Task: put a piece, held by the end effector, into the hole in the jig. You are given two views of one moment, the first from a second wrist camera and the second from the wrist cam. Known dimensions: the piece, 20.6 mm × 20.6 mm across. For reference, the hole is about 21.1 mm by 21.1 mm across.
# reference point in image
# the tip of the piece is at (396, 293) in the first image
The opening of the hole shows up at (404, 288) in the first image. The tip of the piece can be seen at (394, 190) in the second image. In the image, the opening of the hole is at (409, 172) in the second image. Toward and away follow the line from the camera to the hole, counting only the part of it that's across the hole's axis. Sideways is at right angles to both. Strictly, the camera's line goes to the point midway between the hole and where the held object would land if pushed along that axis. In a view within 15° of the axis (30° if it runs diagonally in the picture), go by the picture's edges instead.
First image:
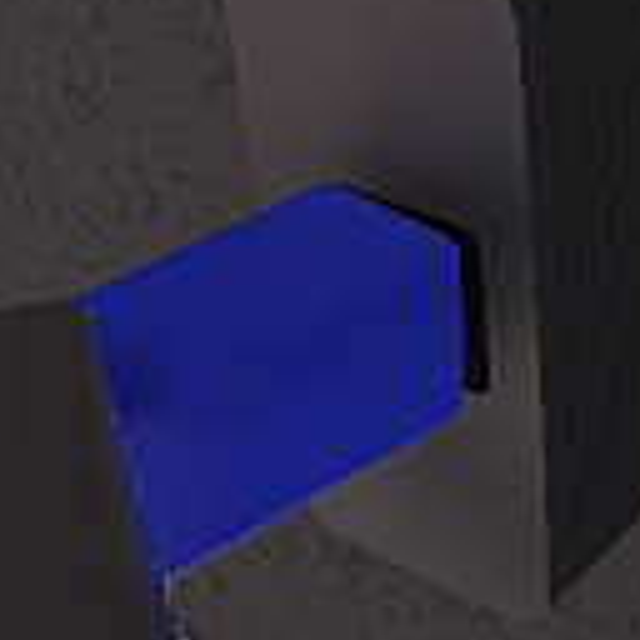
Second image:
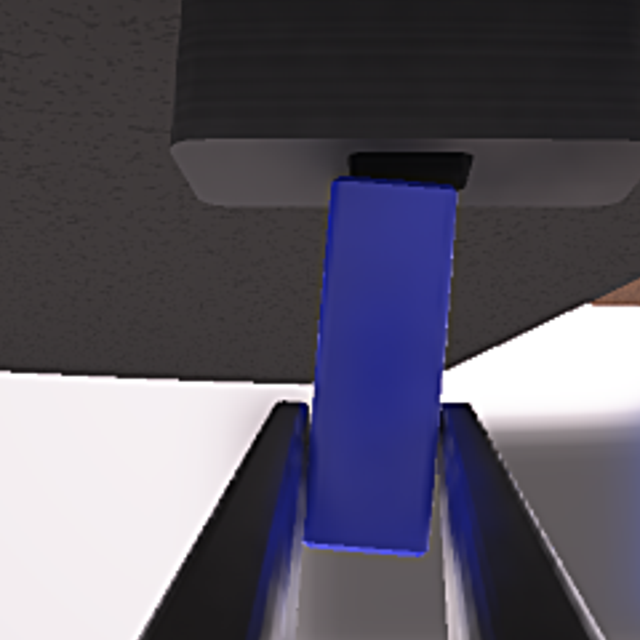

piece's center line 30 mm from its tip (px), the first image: (160, 416)
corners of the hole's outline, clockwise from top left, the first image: (316, 175), (478, 231), (491, 401), (338, 338)
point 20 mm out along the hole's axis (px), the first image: (277, 389)
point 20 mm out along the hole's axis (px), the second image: (410, 284)
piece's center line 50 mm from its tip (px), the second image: (370, 482)
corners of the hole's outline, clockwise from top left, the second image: (347, 152), (475, 152), (464, 191), (350, 190)
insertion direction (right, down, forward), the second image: [0.00, -0.97, 0.24]
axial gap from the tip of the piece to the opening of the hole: 0.004 m
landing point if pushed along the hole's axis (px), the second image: (394, 168)
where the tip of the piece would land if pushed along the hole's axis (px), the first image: (420, 274)
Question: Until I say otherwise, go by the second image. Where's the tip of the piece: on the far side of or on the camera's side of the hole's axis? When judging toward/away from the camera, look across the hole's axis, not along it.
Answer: camera's side
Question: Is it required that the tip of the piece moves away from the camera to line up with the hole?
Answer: yes
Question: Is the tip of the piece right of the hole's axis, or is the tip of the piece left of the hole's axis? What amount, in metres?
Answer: left, 0.003 m
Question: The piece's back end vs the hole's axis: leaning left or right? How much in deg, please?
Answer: left, 4.9°
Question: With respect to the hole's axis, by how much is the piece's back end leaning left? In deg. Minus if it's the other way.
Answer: 4.9
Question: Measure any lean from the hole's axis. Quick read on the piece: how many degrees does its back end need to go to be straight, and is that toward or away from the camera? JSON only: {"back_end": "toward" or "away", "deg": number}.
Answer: {"back_end": "toward", "deg": 7.4}
